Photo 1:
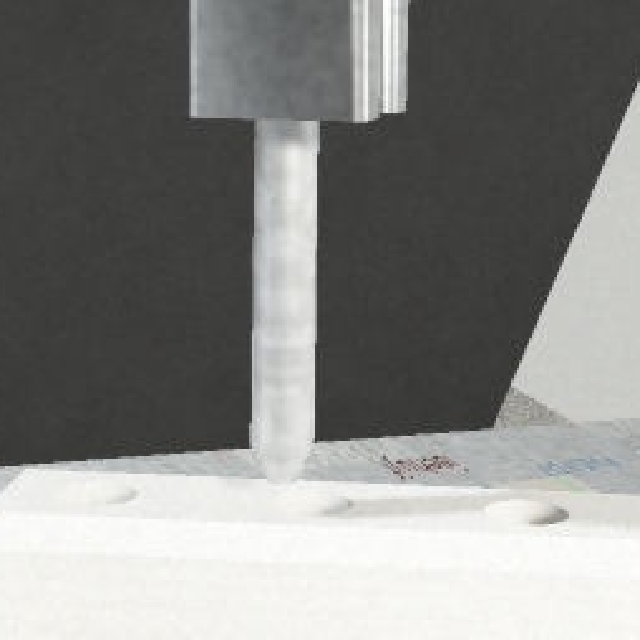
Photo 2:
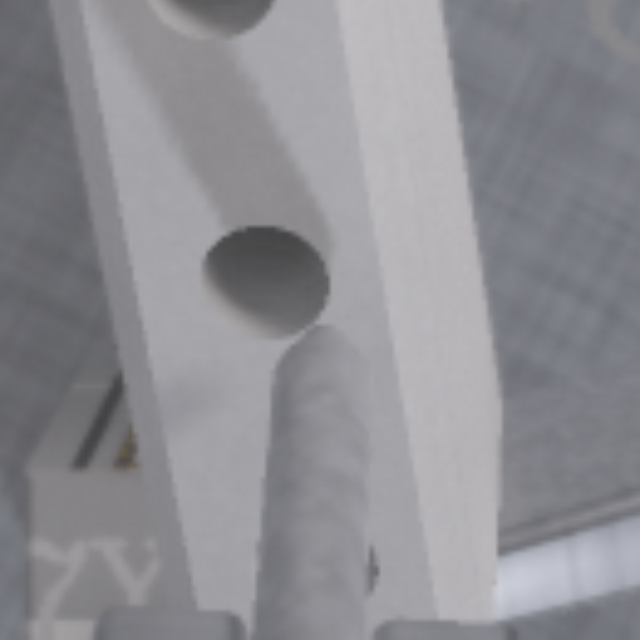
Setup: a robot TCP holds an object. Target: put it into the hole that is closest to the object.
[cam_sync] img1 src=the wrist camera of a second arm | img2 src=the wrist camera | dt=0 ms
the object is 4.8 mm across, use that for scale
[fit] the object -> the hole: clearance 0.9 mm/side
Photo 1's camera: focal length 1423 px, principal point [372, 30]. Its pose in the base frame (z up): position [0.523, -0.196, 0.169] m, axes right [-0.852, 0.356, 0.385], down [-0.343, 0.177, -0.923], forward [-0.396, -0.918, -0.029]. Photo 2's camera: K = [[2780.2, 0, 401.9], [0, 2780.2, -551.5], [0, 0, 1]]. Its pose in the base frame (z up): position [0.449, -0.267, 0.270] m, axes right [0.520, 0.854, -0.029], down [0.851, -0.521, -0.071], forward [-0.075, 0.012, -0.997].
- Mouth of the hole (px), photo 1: [311, 503]
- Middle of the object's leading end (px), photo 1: [282, 480]
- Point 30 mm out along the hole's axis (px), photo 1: [327, 115]
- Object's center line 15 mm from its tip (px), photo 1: [284, 282]
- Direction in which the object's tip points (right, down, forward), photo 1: [-0.01, 1.00, 0.00]
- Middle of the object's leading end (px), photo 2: [324, 344]
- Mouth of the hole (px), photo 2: [264, 283]
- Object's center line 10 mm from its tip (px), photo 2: [317, 479]
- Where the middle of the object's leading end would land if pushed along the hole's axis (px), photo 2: [328, 315]
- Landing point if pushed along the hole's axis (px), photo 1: [280, 512]
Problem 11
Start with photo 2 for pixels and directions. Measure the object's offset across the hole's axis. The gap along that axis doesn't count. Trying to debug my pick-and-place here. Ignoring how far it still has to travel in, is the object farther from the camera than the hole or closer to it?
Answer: Farther
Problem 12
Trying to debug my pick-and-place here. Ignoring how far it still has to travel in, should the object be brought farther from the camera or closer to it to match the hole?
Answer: Closer
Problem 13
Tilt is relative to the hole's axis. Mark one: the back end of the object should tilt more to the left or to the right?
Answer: left
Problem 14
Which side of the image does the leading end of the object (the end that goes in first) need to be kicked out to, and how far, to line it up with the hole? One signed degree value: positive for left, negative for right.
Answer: -3°
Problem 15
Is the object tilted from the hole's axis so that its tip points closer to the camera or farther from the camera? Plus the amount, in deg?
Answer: 1 deg closer
